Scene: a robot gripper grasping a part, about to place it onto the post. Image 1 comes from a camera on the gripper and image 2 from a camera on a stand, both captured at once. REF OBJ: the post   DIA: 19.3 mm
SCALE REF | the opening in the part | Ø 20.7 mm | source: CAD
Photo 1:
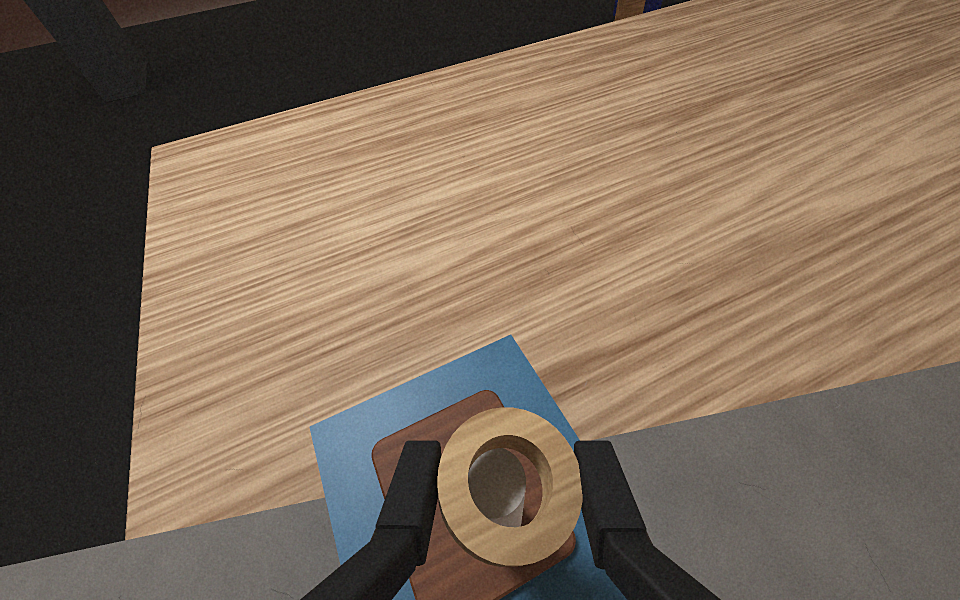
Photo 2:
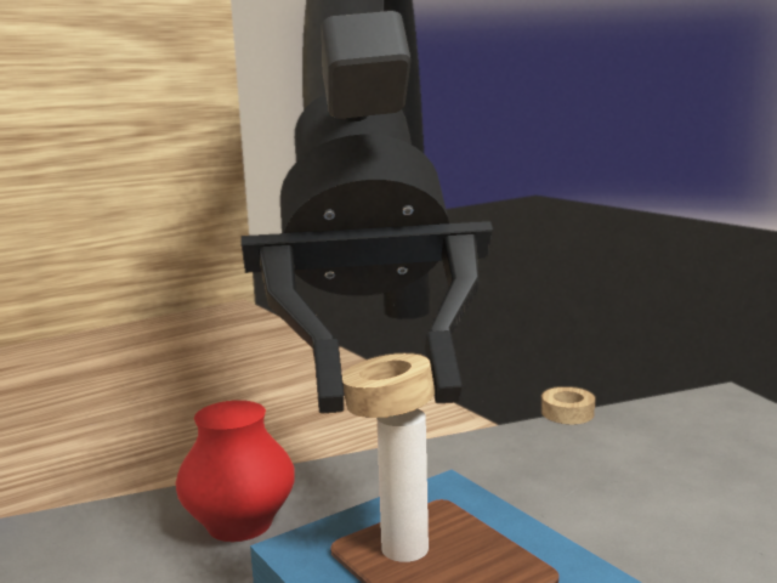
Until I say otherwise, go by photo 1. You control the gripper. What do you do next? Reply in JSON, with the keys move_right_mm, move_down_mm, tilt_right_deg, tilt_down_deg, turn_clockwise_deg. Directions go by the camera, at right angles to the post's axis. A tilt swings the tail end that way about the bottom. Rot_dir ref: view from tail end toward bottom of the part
{"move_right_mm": -3.4, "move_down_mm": -3.3, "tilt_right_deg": -8, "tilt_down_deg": -2, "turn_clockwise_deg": 0}

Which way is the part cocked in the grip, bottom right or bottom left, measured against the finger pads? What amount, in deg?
8° left

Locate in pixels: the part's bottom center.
(504, 487)

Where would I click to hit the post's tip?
(492, 480)

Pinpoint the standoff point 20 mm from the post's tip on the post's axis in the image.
(489, 460)

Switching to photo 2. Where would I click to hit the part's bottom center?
(390, 399)

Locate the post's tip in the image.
(401, 416)

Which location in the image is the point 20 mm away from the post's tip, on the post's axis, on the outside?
(399, 368)

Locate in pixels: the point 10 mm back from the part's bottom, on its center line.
(386, 375)

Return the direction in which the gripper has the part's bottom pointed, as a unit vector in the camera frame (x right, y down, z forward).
[0.18, 0.95, 0.24]

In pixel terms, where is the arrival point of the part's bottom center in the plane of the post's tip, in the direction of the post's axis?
(391, 413)

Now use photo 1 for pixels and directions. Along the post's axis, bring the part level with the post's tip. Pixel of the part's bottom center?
(504, 493)
